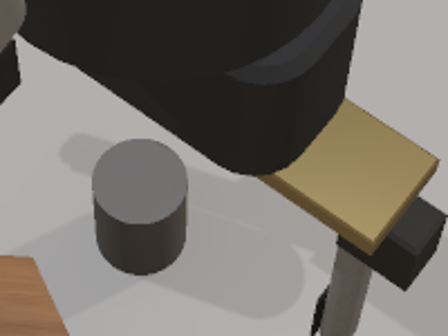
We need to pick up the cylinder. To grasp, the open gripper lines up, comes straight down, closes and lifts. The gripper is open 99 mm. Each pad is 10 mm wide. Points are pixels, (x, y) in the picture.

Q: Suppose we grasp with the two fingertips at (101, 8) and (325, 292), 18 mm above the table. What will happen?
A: The fingers miss it, and close on air.
